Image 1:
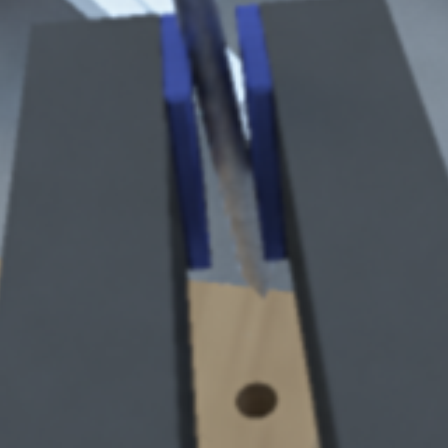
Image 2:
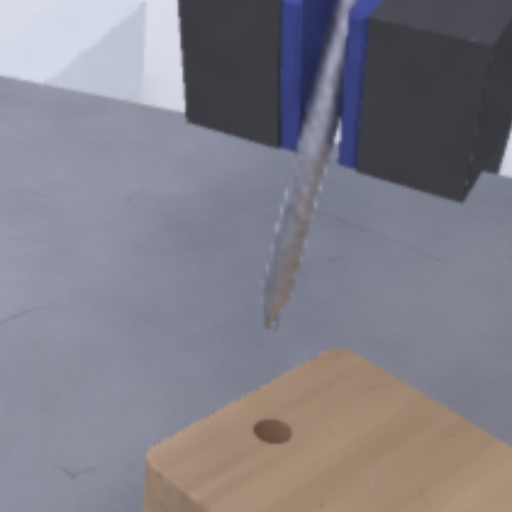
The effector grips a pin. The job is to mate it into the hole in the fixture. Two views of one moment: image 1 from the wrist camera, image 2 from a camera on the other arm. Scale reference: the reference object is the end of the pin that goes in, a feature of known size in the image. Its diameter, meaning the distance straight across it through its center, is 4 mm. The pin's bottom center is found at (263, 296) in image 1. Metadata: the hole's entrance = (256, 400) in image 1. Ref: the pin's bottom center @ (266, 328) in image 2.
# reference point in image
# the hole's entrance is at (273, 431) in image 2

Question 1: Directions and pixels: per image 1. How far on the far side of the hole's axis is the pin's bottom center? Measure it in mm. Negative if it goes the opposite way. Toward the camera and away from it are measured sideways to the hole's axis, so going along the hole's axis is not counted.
2.9
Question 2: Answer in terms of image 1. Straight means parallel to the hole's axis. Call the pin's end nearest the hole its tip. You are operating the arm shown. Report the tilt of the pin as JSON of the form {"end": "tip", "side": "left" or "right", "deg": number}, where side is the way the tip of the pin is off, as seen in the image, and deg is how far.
{"end": "tip", "side": "right", "deg": 4}
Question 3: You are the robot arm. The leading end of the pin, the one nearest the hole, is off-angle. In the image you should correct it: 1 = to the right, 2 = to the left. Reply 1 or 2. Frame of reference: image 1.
2
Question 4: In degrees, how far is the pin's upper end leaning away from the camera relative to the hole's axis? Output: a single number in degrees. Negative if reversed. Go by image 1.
-3
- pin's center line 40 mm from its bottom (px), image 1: (211, 72)
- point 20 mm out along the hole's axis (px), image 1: (246, 310)
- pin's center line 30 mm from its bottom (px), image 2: (324, 109)
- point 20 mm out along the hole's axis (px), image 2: (292, 314)
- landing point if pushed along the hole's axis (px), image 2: (250, 436)
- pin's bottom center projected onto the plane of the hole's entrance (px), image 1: (271, 380)
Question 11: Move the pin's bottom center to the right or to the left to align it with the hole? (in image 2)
right
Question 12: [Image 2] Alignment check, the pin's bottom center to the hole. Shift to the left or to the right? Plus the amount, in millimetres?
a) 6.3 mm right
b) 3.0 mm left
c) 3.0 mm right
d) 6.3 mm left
c
